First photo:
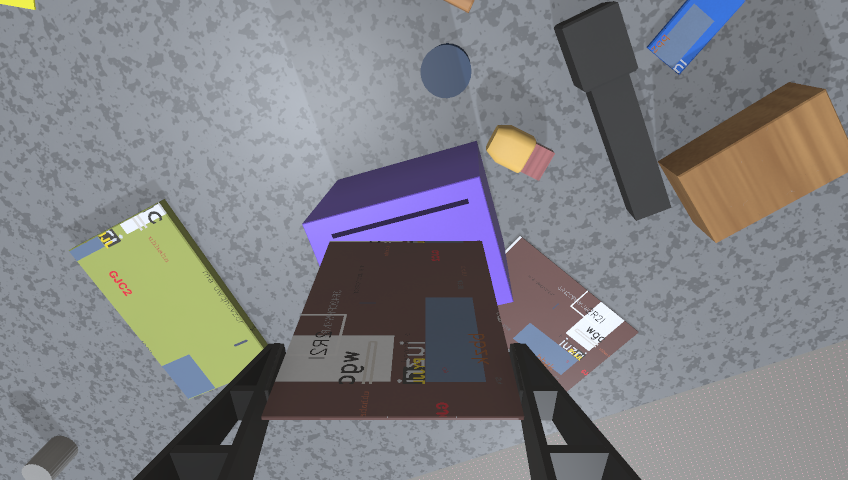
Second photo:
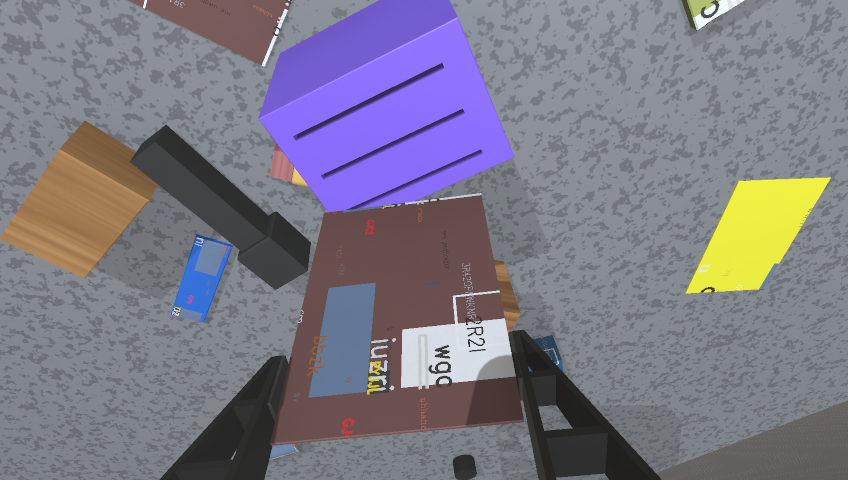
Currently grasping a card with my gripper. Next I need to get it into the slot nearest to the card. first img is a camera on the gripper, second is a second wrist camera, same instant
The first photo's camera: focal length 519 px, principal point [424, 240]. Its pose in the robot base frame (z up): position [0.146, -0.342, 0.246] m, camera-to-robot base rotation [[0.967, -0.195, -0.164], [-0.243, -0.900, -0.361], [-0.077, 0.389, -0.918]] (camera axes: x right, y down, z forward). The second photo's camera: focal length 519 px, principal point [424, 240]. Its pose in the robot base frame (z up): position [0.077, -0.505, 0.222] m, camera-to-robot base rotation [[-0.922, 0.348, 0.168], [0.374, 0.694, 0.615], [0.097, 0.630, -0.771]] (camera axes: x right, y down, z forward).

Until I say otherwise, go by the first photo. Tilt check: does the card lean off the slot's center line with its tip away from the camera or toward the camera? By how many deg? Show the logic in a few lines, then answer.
Tip at [405, 241]
50 mm back along its center line: [400, 320]
If it were straight, that would be at [385, 315]
The difference has a component of 1.4 px away from the camera
At about 3.19 px/mm, that's 1.4 / 3.19 = 0.4 mm
Its back end leans asin(0.4 / 50) = 0° that way
So: 0°

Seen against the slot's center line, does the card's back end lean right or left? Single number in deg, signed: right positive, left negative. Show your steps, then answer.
Tip at [405, 241]
50 mm back along its center line: [400, 320]
If it were straight, that would be at [385, 315]
The difference has a component of 15.6 px right
At about 3.73 px/mm, that's 15.6 / 3.73 = 4.2 mm
Its back end leans asin(4.2 / 50) = 5° that way, so its tip points left
So: 5

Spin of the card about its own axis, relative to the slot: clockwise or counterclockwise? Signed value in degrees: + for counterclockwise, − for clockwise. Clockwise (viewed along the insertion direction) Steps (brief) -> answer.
Across its tip, its midline runs from [333, 241] to [477, 241]
Matched to the slot, that would run from [338, 260] to [475, 222]
So it's rolled about 17° clockwise
So: -17

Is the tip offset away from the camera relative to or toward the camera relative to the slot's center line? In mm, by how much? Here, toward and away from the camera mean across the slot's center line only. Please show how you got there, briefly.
The first photo: tip at [405, 241], slot at [398, 219]
The second photo: tip at [402, 203], slot at [412, 182]
Let g be the gap along the axis, d the offset away from the first photo's camera, and s the offset to the right in the first photo
s ≈ 5.1 mm
In the first photo it looks 6.7 mm out along the axis: 0.37 g + 0.93 d - 0.03 s = 6.7
In the second photo it looks 6.6 mm out along the axis: 0.55 g - 0.81 d - 0.22 s = 6.6
Solving: g = 15.7 mm, d = 1.1 mm
So: 1.1 mm away

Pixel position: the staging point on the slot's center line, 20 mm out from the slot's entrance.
[391, 239]

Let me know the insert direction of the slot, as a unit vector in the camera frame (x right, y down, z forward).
[0.08, -0.39, 0.92]

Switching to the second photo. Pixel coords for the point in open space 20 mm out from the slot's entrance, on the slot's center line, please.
[417, 214]

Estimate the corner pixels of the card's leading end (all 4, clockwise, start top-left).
[328, 212], [477, 193], [477, 195], [328, 214]

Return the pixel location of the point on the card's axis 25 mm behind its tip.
[400, 250]

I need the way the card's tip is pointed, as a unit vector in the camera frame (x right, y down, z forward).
[-0.02, -0.62, 0.79]

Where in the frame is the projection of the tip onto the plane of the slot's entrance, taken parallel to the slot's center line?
[399, 179]

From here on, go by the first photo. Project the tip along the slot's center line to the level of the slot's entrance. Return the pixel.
[410, 225]

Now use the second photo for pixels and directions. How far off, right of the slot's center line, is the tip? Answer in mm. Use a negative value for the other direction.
-4.7

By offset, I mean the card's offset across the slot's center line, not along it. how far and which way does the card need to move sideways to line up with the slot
4.7 mm right
